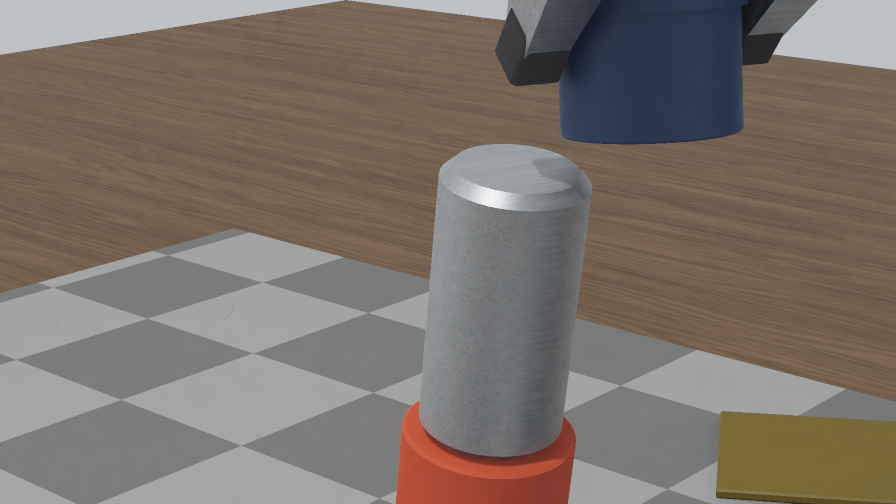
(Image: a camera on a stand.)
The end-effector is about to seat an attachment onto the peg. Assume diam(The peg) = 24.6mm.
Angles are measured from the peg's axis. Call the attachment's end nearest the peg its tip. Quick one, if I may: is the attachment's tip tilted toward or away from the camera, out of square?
Toward

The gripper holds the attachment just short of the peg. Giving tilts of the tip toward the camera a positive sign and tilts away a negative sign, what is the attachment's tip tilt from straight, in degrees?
+14°

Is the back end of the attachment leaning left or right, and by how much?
Left, 9°

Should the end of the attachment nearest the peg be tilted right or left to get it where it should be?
left
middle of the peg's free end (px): [516, 168]
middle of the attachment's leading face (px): [651, 132]
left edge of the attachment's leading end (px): [560, 135]
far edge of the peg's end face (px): [521, 145]
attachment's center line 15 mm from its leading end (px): [648, 36]
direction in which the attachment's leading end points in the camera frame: [0.05, 0.98, 0.19]
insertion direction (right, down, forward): [-0.08, 0.90, 0.42]
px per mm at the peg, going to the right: 6.3
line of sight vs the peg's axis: 68°
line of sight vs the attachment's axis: 83°
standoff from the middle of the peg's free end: 8 mm
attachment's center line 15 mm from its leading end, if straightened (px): [664, 41]
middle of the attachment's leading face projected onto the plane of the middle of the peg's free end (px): [645, 177]
